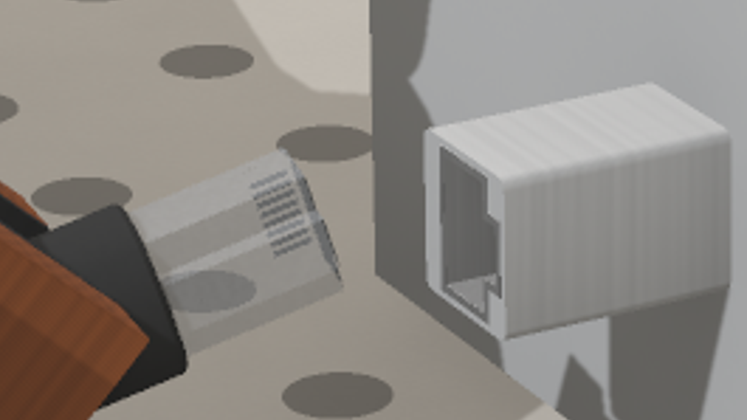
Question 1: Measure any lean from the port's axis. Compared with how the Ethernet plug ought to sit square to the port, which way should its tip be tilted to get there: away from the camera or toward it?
Away from the camera

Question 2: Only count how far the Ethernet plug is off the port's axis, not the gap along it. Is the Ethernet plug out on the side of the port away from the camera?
Yes

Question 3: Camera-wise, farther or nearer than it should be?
Farther

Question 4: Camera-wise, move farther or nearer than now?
Nearer

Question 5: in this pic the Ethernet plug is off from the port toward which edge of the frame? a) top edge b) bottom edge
a

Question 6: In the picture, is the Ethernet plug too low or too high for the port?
It's too high in the picture.

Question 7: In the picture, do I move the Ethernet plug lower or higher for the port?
Move it lower in the picture.

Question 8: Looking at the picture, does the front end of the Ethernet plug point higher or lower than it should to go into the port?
higher

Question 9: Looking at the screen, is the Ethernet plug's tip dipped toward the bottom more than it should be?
No

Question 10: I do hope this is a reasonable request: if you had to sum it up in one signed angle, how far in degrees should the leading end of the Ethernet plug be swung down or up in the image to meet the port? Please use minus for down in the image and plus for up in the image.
-10.6°
